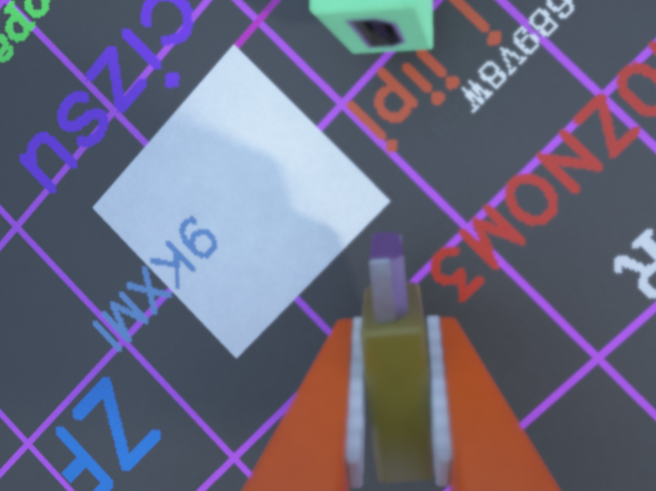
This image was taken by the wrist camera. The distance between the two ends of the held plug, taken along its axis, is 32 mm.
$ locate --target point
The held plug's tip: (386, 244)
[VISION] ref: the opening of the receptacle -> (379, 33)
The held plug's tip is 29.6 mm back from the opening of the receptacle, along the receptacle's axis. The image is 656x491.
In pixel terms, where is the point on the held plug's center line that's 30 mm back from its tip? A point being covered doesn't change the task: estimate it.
(403, 430)

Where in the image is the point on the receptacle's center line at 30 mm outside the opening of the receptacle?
(383, 246)

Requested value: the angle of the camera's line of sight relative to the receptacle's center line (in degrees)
75.7 degrees

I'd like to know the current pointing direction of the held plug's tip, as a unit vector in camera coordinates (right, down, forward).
[-0.08, -0.97, -0.24]

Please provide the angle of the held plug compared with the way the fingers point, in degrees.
66.7 degrees

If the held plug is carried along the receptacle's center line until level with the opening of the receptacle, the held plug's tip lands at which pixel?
(382, 32)

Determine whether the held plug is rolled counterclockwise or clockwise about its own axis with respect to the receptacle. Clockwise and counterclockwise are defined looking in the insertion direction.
Clockwise

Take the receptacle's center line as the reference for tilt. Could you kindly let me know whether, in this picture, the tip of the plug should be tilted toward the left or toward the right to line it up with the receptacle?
The tip should be tilted toward the right.

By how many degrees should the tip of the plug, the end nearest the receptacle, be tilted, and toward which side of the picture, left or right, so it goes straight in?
3.9° to the right

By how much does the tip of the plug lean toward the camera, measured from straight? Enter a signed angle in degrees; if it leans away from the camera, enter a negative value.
10.0°

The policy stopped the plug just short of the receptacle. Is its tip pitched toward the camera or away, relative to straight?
Its tip is pitched toward the camera.
